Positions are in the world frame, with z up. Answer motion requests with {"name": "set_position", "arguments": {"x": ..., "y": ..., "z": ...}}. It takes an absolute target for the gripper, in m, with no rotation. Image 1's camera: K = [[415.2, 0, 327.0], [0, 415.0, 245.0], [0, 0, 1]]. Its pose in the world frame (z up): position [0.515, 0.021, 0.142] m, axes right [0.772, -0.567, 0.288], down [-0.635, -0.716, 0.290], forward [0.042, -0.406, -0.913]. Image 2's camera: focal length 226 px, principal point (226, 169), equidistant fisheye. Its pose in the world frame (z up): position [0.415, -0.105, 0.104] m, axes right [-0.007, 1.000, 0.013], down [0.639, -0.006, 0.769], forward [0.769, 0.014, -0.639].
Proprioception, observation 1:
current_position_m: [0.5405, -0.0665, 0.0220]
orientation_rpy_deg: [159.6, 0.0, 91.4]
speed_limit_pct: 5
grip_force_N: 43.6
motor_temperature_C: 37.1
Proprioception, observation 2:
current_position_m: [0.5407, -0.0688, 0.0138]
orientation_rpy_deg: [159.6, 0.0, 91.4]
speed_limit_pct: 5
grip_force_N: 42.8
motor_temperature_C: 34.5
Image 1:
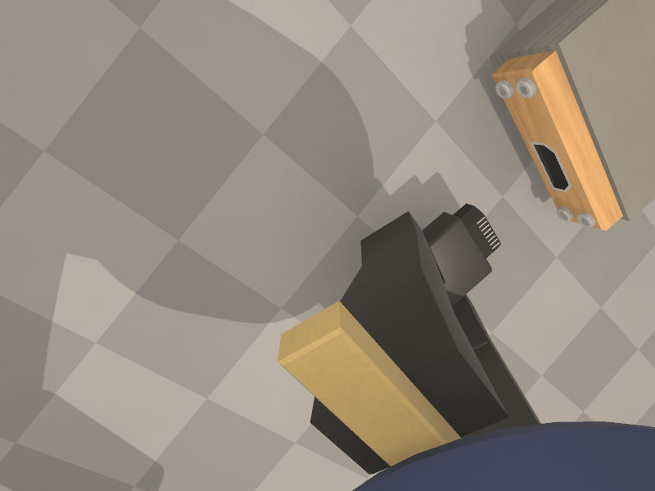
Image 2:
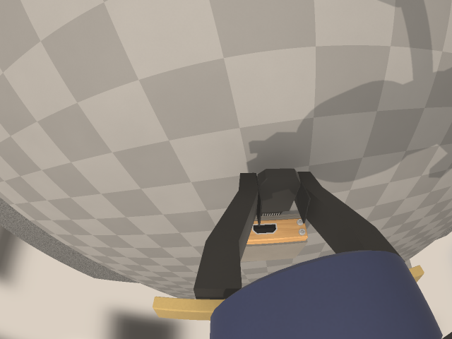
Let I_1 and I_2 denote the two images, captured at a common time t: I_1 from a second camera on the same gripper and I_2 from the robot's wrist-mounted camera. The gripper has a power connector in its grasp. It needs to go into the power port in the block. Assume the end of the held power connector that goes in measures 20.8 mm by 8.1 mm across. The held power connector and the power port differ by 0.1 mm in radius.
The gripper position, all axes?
[0.5407, -0.0688, 0.0138]
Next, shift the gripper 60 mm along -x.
{"name": "set_position", "arguments": {"x": 0.4807, "y": -0.0688, "z": 0.0138}}
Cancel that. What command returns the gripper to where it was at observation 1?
{"name": "set_position", "arguments": {"x": 0.5405, "y": -0.0665, "z": 0.0220}}
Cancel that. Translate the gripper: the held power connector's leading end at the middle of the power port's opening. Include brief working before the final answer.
Now at [0.5407, -0.0688, 0.0138]
Move by [0.0329, 0.0009, 0.0000]
x: 0.5407 + 0.0329 = 0.5736
y: -0.0688 + 0.0009 = -0.0679
z: 0.0138 + 0.0000 = 0.0138
Answer: {"name": "set_position", "arguments": {"x": 0.5736, "y": -0.0679, "z": 0.0138}}
